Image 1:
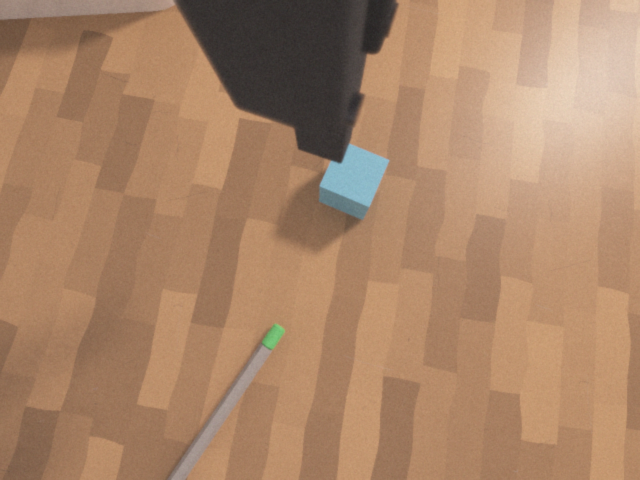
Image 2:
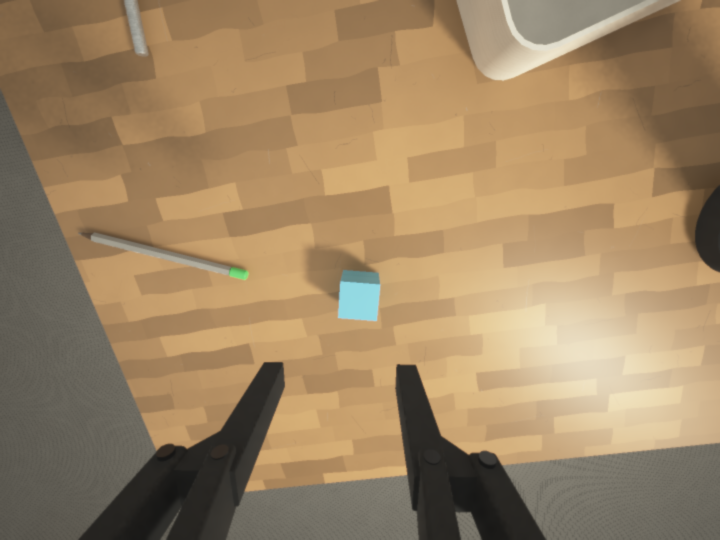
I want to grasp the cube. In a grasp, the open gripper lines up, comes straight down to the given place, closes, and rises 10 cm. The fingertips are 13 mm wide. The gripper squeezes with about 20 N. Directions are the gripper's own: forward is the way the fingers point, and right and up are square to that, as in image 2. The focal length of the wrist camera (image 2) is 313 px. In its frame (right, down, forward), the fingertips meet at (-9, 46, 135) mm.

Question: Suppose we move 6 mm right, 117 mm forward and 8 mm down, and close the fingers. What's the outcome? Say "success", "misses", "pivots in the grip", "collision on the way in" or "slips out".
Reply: success

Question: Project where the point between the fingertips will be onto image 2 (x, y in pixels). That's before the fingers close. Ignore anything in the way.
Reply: (359, 294)

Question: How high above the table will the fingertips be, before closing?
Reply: 13 mm

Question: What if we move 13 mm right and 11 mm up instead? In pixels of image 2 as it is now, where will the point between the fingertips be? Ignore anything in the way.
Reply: (371, 354)

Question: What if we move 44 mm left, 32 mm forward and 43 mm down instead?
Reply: (268, 405)

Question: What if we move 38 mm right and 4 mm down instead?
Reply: (426, 385)

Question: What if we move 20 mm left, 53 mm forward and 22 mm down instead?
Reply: (314, 353)
